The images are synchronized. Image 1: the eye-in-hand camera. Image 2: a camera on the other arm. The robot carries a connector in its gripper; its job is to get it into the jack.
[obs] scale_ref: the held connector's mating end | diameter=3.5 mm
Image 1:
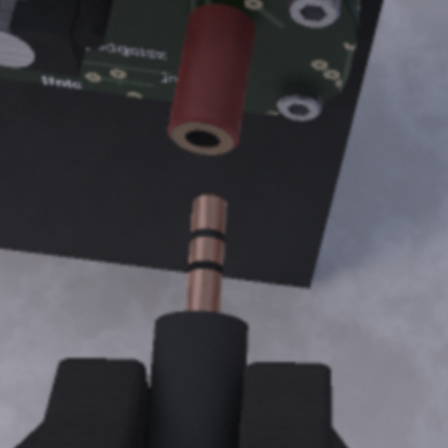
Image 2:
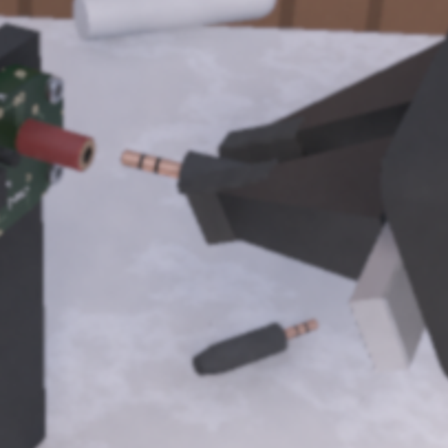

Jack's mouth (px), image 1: x=202, y=138

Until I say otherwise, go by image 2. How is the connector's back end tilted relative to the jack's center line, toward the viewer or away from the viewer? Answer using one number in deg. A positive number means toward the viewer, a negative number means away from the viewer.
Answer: -4.3

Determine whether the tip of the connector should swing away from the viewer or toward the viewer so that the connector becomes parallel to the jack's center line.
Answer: Away

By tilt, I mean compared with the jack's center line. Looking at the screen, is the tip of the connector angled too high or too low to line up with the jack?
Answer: Too low

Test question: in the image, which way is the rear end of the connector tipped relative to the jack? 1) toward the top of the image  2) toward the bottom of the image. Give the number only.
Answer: 1

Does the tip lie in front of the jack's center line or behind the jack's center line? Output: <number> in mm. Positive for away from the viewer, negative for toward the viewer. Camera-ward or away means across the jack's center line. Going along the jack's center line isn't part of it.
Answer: +1.2

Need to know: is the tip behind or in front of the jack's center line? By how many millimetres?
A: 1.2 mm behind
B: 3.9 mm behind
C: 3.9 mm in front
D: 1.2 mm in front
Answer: A
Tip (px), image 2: x=122, y=157
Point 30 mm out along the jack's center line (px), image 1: x=156, y=409

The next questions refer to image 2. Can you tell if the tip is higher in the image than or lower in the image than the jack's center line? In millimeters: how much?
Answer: 1.7 mm higher

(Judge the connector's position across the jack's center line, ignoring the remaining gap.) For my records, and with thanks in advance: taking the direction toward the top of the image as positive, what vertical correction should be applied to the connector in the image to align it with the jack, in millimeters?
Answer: -1.7 mm
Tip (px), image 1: x=210, y=198
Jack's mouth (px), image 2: x=87, y=154
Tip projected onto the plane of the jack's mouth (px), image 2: x=92, y=148
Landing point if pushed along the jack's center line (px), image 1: x=220, y=137
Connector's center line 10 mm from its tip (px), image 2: x=167, y=167
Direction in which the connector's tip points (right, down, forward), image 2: [-0.92, -0.25, 0.29]
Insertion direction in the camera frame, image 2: [-0.89, -0.29, 0.36]
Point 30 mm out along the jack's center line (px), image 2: x=217, y=193
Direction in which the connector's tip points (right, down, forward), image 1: [0.01, -0.92, 0.39]
